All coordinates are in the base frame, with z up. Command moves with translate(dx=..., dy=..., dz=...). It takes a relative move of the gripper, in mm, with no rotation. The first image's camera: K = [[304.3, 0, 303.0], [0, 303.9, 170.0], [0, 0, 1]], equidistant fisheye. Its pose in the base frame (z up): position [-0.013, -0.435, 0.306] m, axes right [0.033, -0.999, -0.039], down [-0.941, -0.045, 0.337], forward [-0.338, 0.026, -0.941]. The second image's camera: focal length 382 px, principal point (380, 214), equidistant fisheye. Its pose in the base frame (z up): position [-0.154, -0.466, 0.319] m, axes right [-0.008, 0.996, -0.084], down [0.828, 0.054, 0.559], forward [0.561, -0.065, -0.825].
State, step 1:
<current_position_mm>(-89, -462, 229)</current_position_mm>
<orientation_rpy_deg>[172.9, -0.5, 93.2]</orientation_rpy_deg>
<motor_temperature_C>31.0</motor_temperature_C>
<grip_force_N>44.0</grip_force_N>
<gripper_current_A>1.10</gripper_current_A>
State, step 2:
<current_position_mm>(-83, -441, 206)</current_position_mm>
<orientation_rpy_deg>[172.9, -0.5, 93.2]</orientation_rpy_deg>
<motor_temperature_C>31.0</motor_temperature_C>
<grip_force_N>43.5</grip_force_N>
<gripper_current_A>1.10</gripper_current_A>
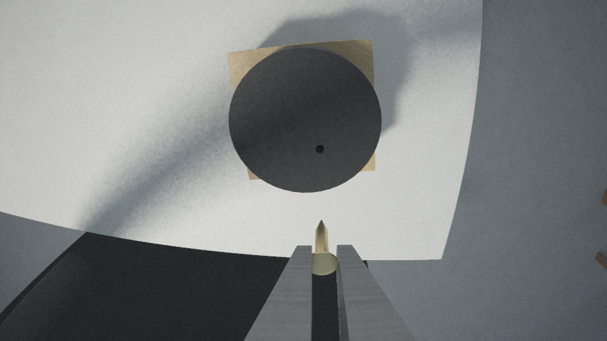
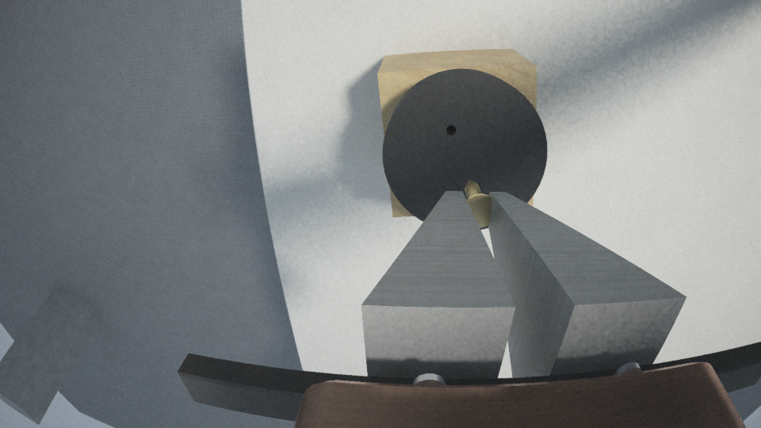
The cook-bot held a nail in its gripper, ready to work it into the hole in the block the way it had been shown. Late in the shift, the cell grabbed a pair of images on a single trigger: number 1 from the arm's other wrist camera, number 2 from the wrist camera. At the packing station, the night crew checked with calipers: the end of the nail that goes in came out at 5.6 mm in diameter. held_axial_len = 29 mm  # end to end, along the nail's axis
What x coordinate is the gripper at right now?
-83 mm

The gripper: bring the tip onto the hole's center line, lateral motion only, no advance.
translate(dx=0, dy=-1, dz=0)
